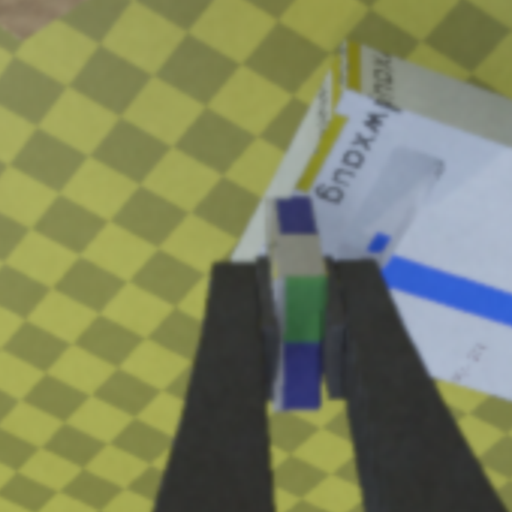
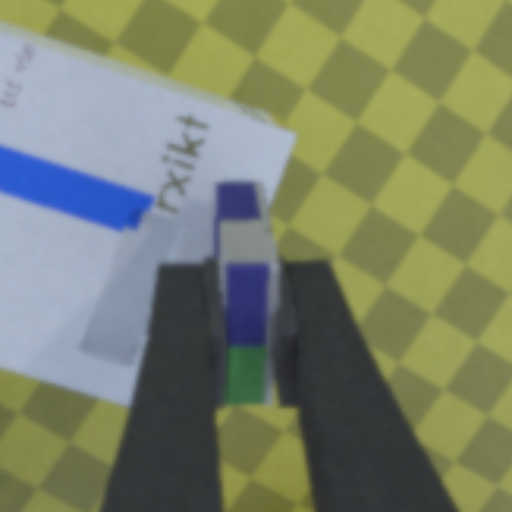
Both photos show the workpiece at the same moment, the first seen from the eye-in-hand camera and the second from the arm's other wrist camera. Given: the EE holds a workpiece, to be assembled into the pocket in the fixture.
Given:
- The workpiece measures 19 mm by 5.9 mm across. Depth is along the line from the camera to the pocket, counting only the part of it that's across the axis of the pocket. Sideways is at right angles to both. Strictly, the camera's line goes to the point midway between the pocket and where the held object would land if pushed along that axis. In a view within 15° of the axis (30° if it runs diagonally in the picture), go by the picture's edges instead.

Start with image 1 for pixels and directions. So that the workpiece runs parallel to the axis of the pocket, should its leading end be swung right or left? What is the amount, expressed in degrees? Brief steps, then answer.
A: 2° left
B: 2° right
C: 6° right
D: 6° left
Leading end at (287, 259)
20 mm back along its center line: (298, 341)
If it were straight, that would be at (281, 369)
The difference has a component of 17.1 px right
At about 8.41 px/mm, that's 17.1 / 8.41 = 2.0 mm
Its rear end leans asin(2.0 / 20) = 6° that way, so its leading end points left
So: C
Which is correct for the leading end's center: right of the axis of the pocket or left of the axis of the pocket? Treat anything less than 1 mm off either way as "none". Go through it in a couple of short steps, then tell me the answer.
Leading end at (287, 259), pocket at (388, 210)
Gap along the axis ≈ 3.5 mm
Pushed straight in, it lands at (288, 241)
Its miss has a component of 100.3 px left
Scale that way ≈ 7.63 px/mm
Offset = 100.3 / 7.63 = 13.1 mm
So: Left
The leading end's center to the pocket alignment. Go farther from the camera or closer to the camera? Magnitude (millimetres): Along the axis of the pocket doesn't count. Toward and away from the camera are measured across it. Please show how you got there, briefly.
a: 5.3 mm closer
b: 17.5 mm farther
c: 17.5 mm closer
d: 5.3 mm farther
Image 1: leading end at (287, 259), pocket at (388, 210)
Image 2: leading end at (237, 247), pocket at (132, 288)
Let g be the gap along the axis, d the offset away from image 1's camera, and s the offset to the right in image 1
s ≈ -13.1 mm
In image 1 it looks 5.8 mm out along the axis: 0.64 g + 0.77 d + 0.04 s = 5.8
In image 2 it looks -1.0 mm out along the axis: 0.32 g - 0.93 d - 0.21 s = -1.0
Solving: g = 3.6 mm, d = 5.3 mm
So: a
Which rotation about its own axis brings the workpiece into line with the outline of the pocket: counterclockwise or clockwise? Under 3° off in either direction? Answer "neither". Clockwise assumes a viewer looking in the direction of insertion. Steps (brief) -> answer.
Across its leading end, its midline runs from (268, 259) to (306, 258)
Matched to the pocket, that would run from (270, 253) to (304, 264)
So it's rolled about 21° counterclockwise
So: Clockwise
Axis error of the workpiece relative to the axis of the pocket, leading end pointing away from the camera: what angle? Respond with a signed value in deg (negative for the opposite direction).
12
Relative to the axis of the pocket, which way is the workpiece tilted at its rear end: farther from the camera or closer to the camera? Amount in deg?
12° closer
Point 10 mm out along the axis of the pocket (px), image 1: (390, 261)
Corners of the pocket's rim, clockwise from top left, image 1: (396, 143), (449, 161), (381, 272), (331, 256)
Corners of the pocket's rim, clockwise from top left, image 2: (132, 206), (187, 224), (131, 369), (77, 352)
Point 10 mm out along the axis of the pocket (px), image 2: (140, 313)
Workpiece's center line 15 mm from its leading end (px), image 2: (245, 309)
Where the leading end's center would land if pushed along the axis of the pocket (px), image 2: (232, 239)
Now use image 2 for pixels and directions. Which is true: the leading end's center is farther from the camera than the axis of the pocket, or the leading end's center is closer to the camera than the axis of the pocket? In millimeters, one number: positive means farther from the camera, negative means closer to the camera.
-0.6
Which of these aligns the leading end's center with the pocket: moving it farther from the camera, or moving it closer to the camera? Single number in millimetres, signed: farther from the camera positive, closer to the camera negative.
0.6
